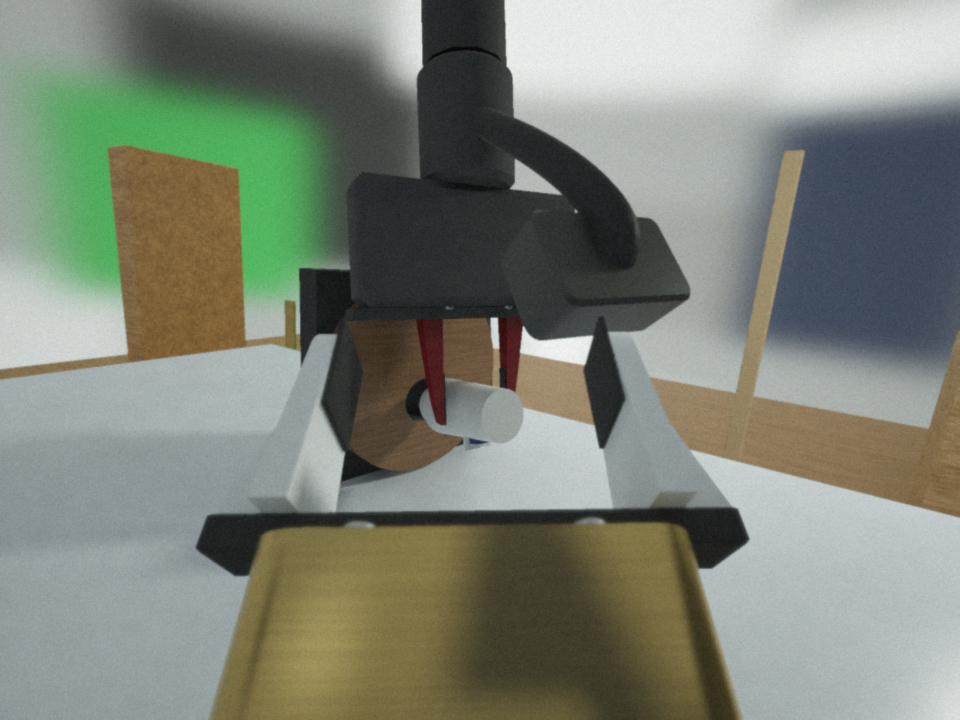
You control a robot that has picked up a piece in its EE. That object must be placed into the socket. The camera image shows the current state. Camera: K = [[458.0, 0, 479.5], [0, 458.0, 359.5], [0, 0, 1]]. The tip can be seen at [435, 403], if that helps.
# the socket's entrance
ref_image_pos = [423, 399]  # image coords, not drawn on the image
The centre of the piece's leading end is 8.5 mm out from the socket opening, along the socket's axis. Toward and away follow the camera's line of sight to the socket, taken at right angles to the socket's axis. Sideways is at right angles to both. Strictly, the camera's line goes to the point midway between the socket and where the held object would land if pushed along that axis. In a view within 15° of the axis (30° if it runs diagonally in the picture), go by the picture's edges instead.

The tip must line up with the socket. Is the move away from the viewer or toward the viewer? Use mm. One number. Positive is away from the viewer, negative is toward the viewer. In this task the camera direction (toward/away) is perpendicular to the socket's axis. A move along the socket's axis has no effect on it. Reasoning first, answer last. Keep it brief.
Tip at [435, 403], socket at [423, 399]
Gap along the axis ≈ 8.5 mm
Pushed straight in, it lands at [427, 400]
Its miss has a component of 3.5 px away from the viewer
Scale that way ≈ 1.21 px/mm
Offset = 3.5 / 1.21 = 2.9 mm
=> -2.9
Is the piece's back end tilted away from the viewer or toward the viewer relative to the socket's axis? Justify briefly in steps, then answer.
If it were straight, the piece would be seen about 43° from end-on
It's seen about 32° from end-on
Its back end leans 43 - 32 = 11° toward the viewer, so its tip points away from the viewer
=> toward
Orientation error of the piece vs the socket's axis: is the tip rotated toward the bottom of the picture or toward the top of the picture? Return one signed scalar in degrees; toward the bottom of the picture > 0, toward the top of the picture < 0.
7
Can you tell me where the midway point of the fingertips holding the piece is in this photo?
[474, 420]
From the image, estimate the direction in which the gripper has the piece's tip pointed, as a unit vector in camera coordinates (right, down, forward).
[-0.60, -0.02, 0.80]
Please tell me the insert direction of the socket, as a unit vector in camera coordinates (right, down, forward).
[-0.69, -0.20, 0.69]
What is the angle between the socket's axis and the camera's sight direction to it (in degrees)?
41°
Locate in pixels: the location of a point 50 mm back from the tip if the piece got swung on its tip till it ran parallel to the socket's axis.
[493, 428]
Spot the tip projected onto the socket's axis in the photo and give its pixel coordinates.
[432, 403]
